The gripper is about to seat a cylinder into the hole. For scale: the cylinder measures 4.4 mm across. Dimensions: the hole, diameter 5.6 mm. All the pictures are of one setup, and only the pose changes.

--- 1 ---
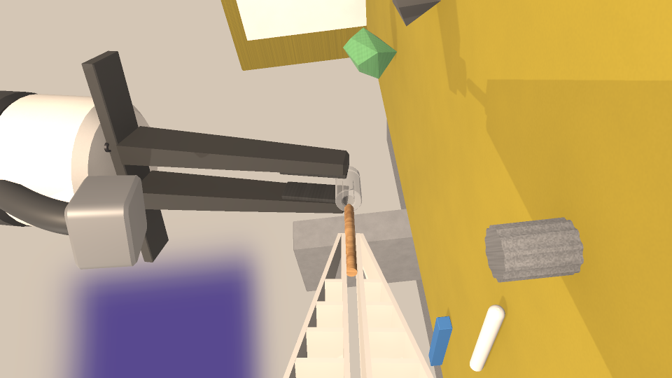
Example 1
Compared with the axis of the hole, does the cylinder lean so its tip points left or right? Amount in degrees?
0°
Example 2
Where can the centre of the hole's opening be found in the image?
(348, 201)
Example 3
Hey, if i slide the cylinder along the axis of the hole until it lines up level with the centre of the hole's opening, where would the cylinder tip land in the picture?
(348, 202)

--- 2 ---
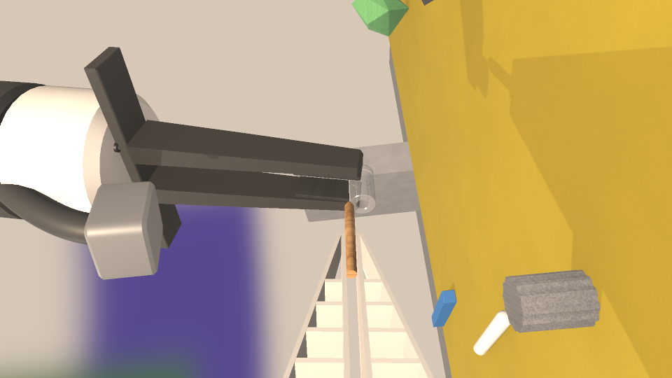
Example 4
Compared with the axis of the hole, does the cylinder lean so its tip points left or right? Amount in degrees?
0°
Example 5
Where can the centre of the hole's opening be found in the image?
(362, 204)
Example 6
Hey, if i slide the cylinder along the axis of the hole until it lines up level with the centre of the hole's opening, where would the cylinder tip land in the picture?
(349, 200)
